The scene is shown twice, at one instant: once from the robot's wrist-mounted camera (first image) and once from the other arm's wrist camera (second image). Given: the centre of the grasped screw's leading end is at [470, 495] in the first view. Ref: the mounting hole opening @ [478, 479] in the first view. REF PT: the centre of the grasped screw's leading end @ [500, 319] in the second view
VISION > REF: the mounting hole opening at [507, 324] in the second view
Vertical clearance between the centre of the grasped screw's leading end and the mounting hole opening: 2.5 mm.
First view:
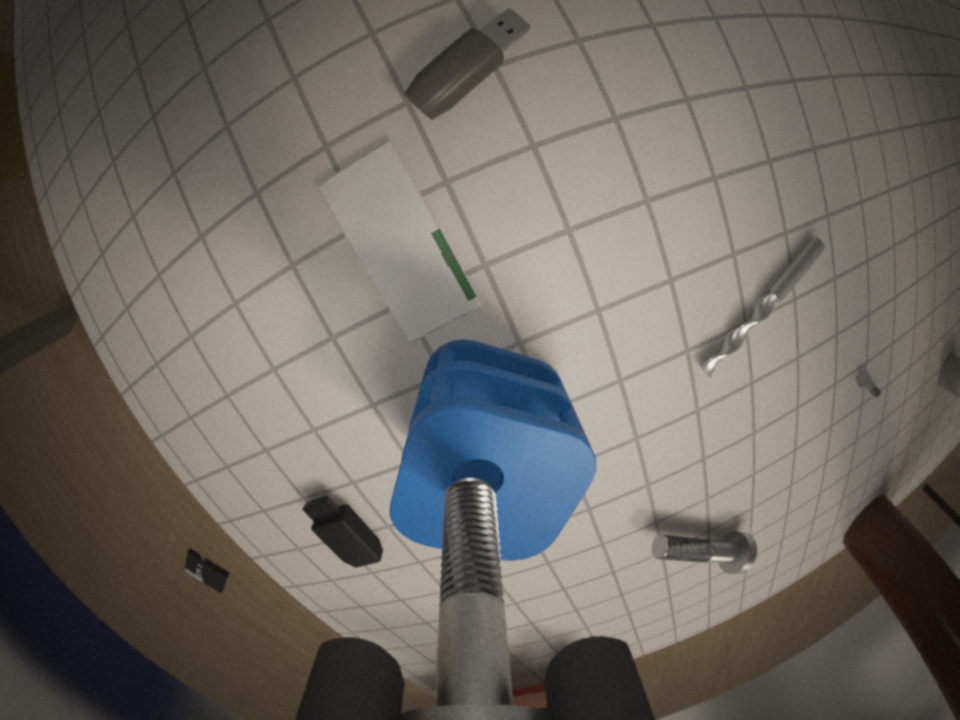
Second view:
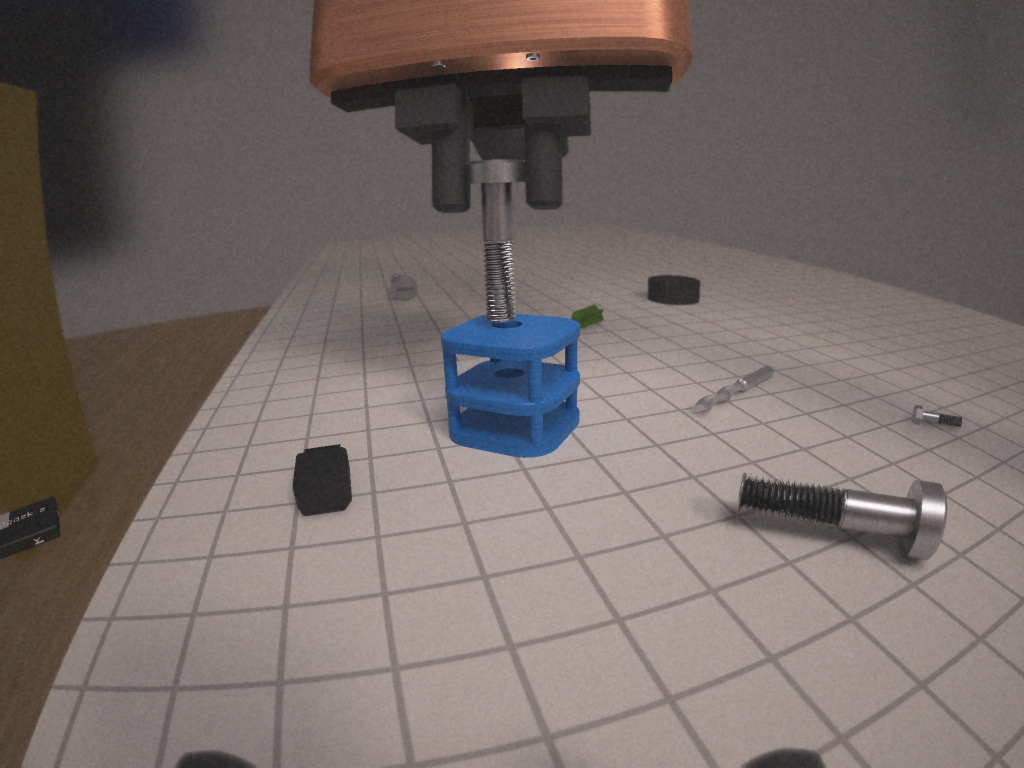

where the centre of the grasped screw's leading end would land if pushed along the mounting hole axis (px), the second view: [501, 326]
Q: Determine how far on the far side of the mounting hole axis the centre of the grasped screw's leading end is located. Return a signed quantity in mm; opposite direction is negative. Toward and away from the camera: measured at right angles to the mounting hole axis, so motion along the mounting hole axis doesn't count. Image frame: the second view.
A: -2.3
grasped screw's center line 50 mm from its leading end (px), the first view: [474, 703]
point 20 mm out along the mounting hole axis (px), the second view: [504, 274]
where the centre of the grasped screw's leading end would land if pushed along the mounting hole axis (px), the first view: [470, 488]
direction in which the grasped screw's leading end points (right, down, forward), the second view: [0.03, 0.94, 0.35]
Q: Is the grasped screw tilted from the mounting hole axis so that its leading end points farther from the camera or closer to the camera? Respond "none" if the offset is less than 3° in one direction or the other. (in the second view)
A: none
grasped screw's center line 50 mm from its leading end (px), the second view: [496, 192]
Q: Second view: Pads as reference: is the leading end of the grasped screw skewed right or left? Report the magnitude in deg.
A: left, 1°
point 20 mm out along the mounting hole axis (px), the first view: [479, 543]
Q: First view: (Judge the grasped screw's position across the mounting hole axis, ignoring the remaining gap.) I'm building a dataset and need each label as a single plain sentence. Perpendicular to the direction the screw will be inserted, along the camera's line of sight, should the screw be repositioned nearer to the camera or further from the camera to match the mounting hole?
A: It should be repositioned nearer to the camera.
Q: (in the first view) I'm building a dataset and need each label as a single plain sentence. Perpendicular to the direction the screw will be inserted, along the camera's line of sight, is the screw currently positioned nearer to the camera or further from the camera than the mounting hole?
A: It is positioned further from the camera.
